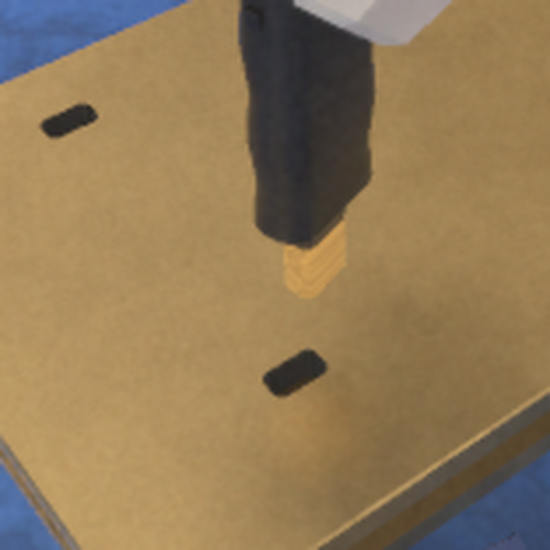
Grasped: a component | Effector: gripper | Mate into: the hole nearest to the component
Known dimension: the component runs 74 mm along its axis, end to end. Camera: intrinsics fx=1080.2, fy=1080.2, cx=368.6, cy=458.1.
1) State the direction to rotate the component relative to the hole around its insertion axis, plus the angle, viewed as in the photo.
clockwise, 16°

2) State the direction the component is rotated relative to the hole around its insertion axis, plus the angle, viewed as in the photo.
counterclockwise, 16°

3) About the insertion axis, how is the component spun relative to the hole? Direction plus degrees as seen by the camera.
CCW 16°

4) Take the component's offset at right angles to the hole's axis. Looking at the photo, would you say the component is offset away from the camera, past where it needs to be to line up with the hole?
Yes

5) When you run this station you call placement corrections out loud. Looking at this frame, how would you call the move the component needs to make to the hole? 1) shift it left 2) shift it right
1

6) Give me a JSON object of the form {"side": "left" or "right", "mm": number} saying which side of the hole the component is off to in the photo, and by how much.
{"side": "right", "mm": 3}

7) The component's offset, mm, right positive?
3 mm
